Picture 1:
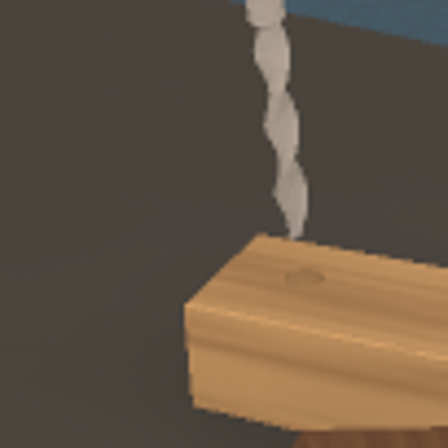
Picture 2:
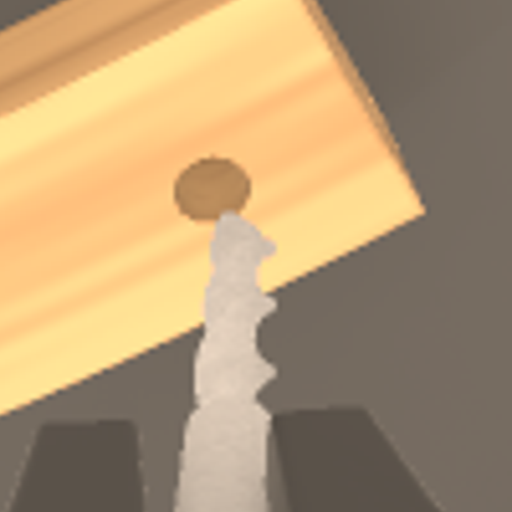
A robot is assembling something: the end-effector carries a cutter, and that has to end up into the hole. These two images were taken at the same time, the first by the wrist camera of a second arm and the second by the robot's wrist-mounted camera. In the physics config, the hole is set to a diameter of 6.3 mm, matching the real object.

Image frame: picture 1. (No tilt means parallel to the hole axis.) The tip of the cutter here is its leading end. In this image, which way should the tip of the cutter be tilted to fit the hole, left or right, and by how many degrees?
Left, 5 degrees
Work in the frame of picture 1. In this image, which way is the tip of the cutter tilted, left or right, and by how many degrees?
Right, 5 degrees
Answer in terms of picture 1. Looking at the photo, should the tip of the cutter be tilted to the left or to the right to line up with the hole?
To the left.
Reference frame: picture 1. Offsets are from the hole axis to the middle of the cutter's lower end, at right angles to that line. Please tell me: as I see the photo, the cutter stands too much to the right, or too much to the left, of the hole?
Too much to the left
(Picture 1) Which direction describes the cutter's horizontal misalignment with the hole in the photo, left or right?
Left
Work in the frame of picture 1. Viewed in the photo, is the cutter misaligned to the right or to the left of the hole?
Left
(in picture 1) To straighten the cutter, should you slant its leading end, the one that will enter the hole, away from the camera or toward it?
toward
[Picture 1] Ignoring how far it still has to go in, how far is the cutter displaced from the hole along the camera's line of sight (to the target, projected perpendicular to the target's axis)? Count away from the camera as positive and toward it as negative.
+1.4 mm
